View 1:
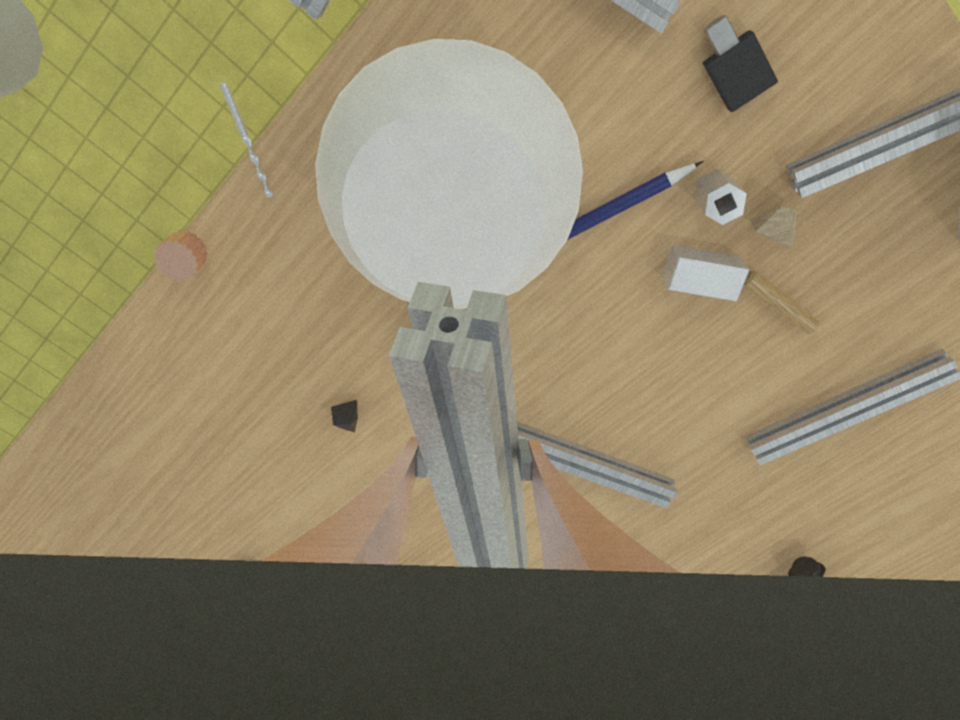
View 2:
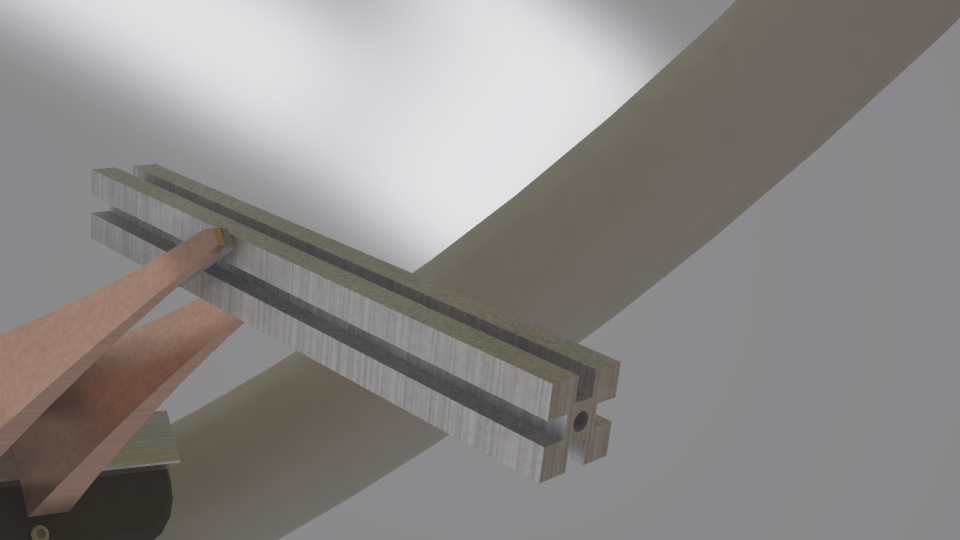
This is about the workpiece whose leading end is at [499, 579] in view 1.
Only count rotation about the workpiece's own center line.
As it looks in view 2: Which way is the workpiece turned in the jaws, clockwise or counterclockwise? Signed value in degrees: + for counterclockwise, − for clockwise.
13
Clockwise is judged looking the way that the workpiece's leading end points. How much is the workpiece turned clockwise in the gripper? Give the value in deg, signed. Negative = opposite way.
13
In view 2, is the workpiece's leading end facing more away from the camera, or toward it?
Toward
